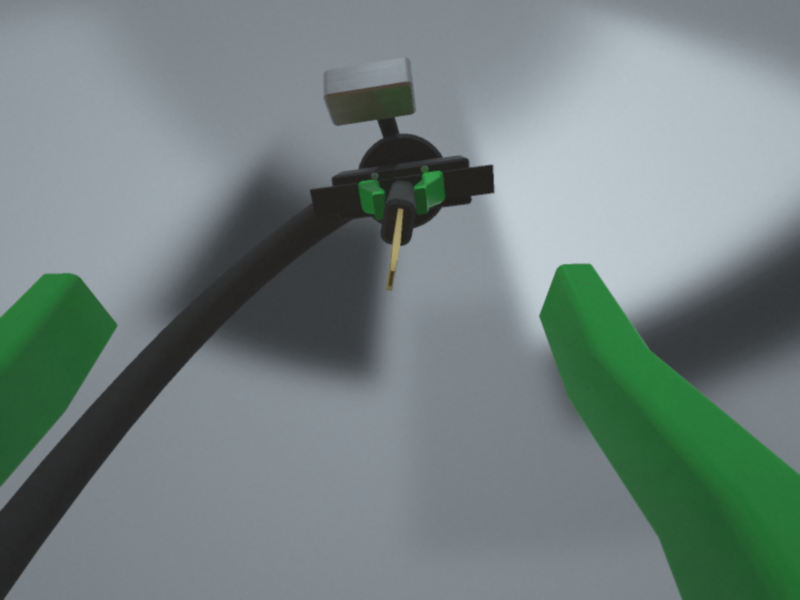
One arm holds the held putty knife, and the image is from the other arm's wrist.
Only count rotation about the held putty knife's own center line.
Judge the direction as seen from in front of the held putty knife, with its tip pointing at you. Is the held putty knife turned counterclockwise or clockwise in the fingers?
Clockwise

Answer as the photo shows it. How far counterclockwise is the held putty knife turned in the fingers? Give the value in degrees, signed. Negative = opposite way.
-18
